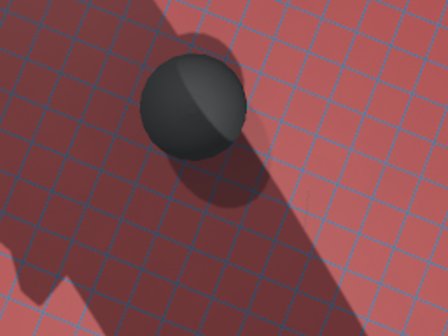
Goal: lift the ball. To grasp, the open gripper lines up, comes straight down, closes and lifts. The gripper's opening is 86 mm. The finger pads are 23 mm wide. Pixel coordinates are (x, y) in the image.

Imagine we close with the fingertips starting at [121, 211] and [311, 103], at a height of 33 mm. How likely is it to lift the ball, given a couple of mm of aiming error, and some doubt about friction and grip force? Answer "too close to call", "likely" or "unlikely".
unlikely
